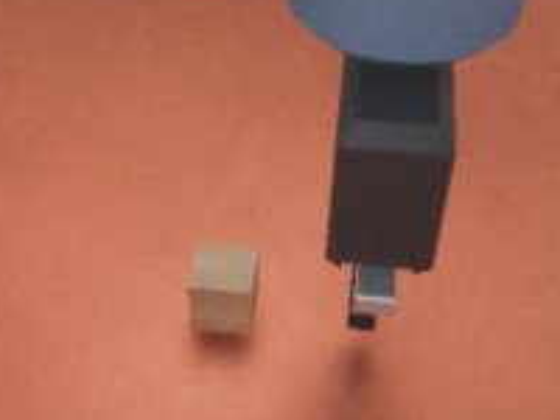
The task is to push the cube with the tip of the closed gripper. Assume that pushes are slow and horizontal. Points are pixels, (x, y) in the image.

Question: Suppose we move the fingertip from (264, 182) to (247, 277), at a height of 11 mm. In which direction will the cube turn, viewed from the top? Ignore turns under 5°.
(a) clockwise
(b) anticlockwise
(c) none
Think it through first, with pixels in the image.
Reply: In the image, it goes mostly down.
The center of mass is at (224, 289).
The push's line passes right of the center of mass.
Pushing down, right of the center of mass, turns it clockwise.
Answer: a
